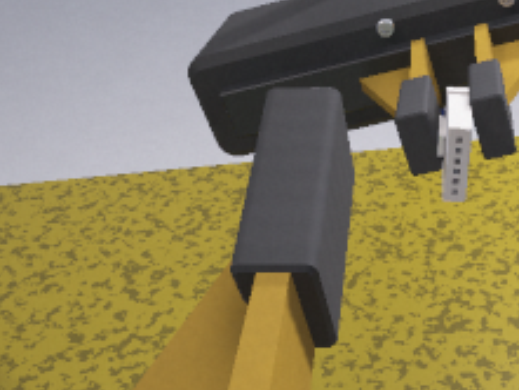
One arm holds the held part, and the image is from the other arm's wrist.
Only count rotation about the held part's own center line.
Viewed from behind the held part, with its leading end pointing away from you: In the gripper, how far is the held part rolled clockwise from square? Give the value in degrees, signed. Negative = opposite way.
-19
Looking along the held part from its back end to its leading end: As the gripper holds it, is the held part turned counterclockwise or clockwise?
counterclockwise
